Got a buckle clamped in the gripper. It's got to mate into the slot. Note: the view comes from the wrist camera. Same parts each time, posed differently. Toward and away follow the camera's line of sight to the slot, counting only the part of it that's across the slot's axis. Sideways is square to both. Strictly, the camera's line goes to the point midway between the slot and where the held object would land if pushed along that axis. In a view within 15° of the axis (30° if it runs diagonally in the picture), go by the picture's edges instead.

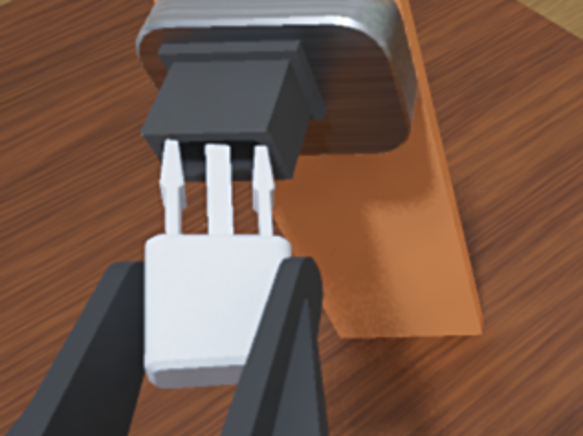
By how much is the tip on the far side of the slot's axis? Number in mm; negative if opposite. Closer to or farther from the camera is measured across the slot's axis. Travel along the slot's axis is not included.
-3.3

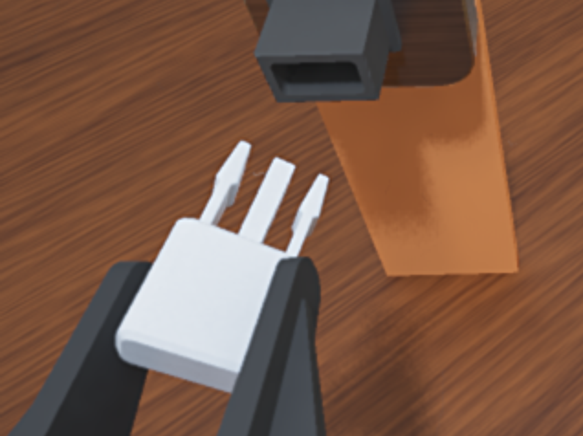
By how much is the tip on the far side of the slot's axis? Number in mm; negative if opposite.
-2.8

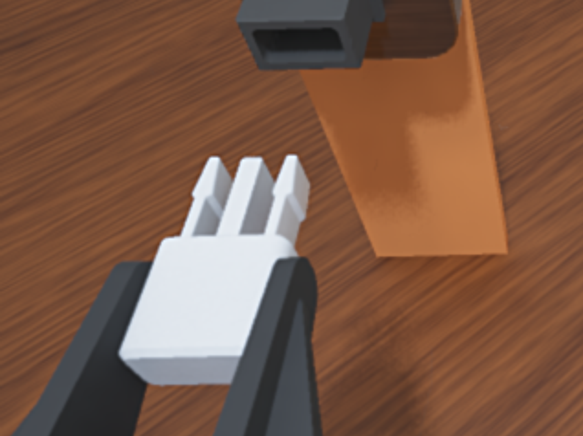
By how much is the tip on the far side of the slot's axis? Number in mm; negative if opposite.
0.0
